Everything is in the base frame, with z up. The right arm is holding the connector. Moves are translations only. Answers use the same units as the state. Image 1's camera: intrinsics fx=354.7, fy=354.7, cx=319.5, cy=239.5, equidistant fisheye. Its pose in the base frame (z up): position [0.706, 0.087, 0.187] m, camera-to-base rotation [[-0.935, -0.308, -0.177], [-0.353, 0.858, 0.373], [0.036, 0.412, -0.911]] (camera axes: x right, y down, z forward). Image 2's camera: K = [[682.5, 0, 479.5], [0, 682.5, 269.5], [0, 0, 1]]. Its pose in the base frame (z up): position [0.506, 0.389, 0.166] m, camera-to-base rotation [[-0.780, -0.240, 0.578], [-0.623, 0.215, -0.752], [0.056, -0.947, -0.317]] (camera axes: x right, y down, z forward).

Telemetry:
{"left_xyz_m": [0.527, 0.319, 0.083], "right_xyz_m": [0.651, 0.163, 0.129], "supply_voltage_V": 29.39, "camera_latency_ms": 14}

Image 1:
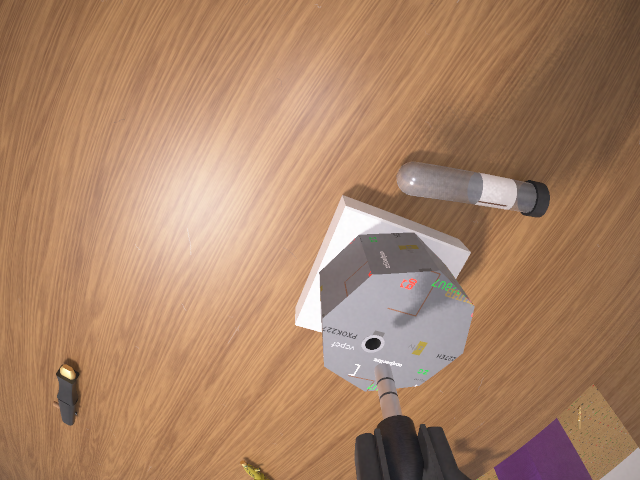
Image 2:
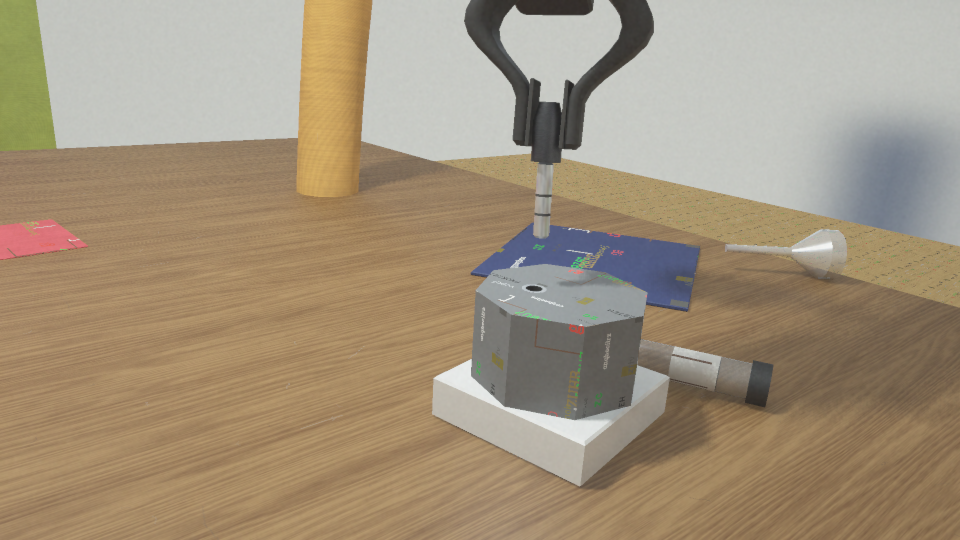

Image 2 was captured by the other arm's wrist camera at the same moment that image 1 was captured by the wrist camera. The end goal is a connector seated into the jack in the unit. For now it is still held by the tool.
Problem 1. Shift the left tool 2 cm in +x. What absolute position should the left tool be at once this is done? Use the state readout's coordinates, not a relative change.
[0.547, 0.319, 0.083]
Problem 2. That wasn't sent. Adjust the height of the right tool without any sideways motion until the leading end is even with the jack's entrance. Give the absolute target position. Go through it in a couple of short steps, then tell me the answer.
Now at [0.651, 0.163, 0.129]
Move by [0.000, 0.000, -0.020]
x: 0.651 + 0.000 = 0.651
y: 0.163 + 0.000 = 0.163
z: 0.129 - 0.020 = 0.109
Answer: [0.651, 0.163, 0.109]
